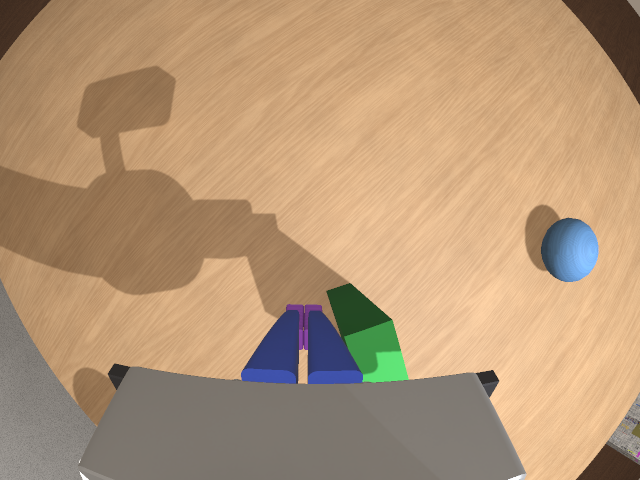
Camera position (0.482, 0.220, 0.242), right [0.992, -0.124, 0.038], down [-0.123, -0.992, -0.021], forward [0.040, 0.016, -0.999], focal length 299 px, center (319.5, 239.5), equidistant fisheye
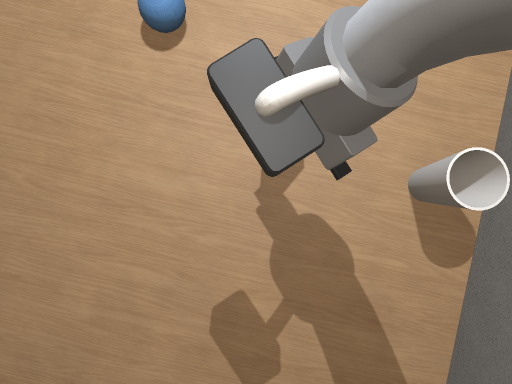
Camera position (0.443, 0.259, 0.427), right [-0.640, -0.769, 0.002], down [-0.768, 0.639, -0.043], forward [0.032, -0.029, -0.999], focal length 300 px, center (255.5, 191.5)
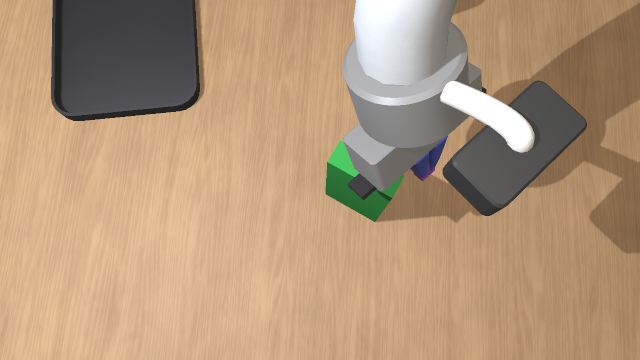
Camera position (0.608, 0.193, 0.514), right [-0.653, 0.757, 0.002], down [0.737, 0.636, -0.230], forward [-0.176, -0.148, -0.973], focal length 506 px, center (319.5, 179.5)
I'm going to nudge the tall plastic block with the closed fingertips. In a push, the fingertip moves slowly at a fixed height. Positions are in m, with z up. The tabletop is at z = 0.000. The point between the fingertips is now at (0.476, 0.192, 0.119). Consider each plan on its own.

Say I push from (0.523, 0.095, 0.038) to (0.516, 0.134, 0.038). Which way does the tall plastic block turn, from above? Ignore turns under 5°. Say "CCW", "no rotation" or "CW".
no rotation

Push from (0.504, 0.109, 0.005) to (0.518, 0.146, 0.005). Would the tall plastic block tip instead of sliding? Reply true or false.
false

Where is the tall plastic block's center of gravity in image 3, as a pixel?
(359, 186)

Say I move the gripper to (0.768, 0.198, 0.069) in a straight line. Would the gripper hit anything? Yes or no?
Yes
